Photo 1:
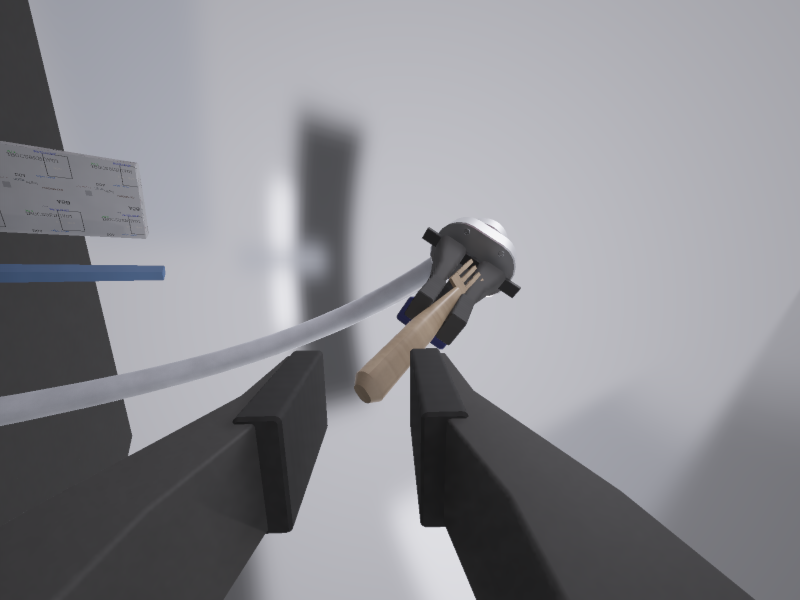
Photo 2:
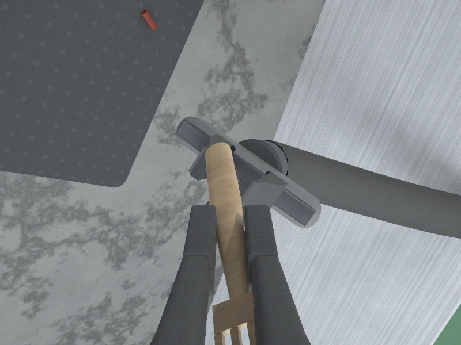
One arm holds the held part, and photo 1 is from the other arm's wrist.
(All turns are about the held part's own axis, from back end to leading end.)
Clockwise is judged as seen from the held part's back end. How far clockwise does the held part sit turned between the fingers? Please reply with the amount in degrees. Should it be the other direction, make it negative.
-26
